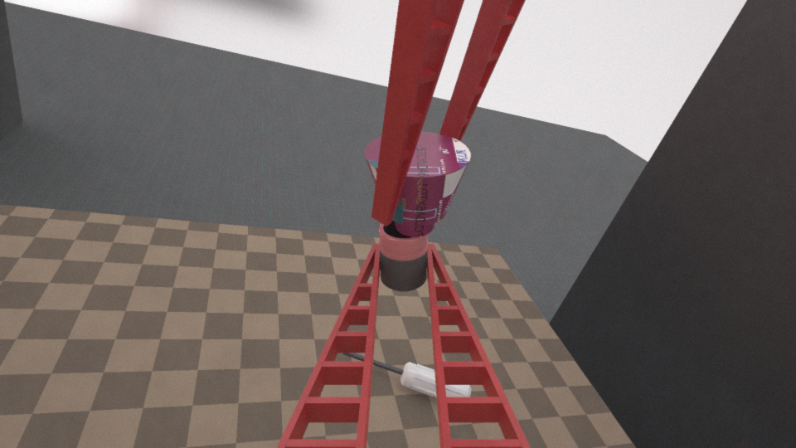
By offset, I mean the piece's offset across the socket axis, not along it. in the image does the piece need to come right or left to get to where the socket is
left

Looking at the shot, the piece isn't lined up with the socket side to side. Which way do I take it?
Left

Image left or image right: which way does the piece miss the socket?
Image right

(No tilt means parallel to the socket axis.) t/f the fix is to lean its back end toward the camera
false

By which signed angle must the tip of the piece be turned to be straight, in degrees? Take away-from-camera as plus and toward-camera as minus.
-4.4°
